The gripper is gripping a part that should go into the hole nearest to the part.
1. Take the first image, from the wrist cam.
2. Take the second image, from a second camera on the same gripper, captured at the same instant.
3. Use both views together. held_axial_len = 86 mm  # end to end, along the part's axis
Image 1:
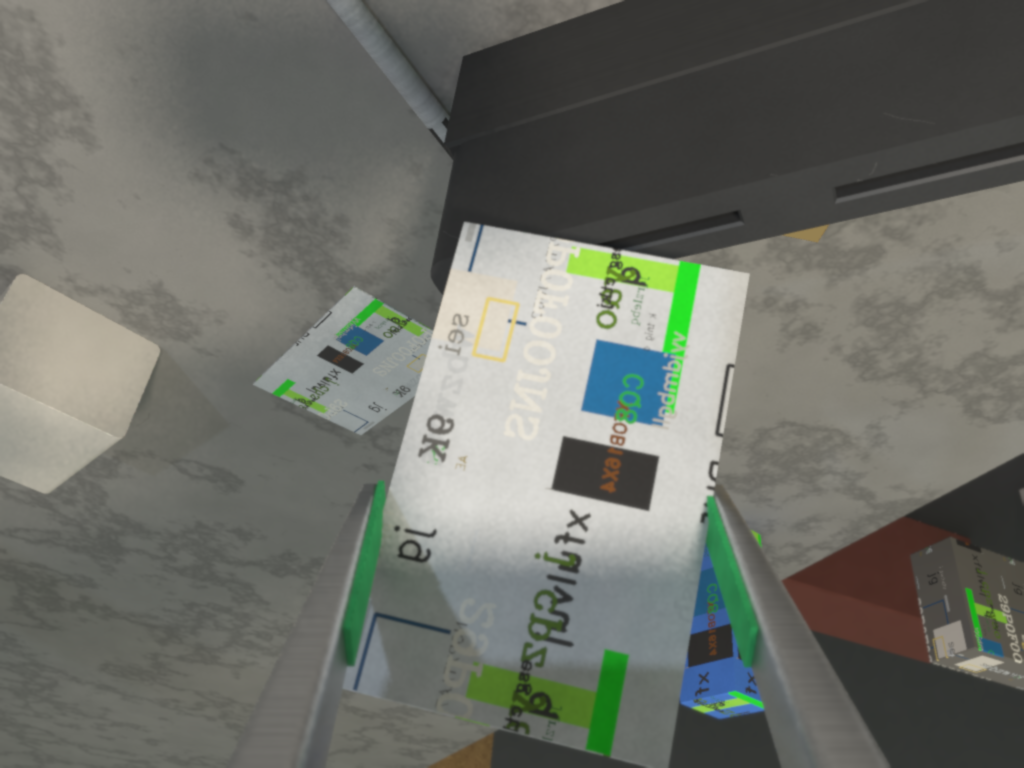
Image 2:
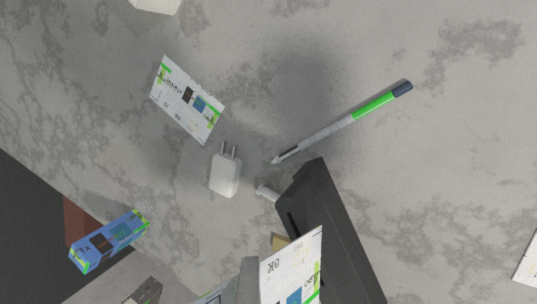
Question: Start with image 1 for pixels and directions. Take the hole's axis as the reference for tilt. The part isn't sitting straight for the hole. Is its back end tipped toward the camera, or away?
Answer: Away
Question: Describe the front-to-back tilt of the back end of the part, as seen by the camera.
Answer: Leaning away from the camera
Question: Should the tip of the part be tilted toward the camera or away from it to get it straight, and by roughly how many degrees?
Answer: Away from the camera, 18°
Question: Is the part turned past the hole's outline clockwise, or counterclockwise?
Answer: clockwise
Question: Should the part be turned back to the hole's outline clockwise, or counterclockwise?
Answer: counterclockwise
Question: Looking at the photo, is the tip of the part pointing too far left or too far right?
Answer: It's pointing too far right.
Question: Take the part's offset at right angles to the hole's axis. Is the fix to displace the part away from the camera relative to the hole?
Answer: Yes
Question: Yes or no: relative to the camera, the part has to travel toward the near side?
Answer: No
